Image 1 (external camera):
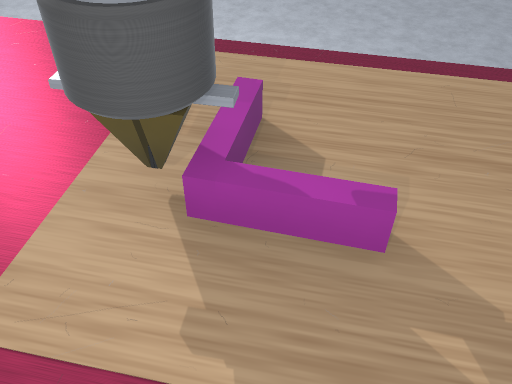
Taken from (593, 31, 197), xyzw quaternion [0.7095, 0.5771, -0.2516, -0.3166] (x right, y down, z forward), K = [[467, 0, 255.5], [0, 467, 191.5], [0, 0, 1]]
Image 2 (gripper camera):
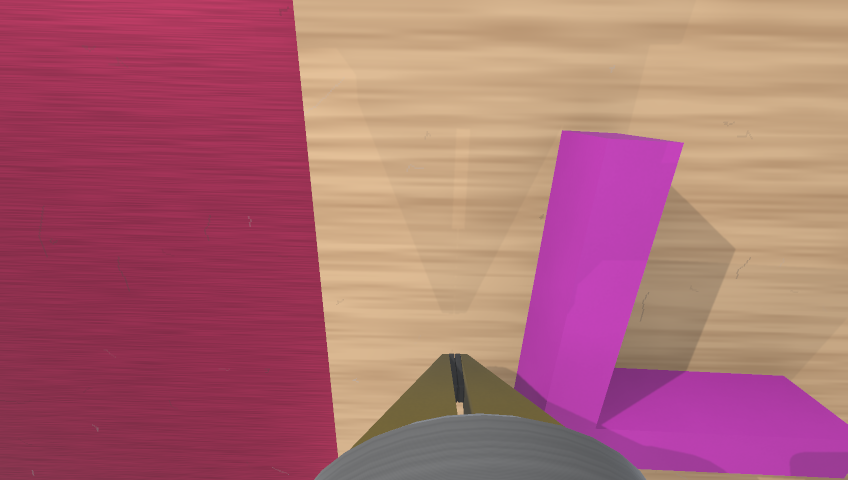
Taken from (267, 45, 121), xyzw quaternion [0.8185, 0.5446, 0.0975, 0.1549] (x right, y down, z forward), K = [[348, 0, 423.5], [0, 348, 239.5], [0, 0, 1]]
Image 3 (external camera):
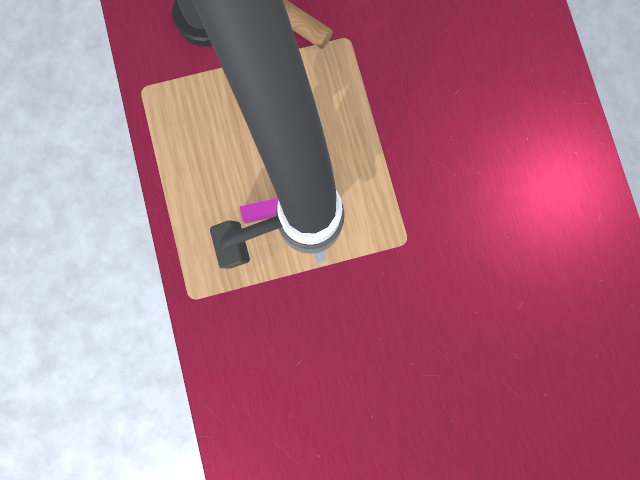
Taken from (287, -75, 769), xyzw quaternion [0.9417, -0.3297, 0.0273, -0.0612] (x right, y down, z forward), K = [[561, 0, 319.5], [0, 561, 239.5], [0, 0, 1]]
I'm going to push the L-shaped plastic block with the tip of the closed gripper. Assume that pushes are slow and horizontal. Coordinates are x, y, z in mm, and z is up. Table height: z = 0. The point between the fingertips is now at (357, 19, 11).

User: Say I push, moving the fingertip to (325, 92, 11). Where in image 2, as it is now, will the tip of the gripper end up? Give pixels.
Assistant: (629, 218)

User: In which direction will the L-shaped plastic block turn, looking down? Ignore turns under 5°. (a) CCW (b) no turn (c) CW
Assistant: c

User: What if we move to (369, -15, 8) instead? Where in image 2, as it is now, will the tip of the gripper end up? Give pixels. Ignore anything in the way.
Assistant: (390, 402)

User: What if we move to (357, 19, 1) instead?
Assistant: (452, 344)

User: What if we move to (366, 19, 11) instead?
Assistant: (462, 378)

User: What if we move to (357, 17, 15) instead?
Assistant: (451, 368)
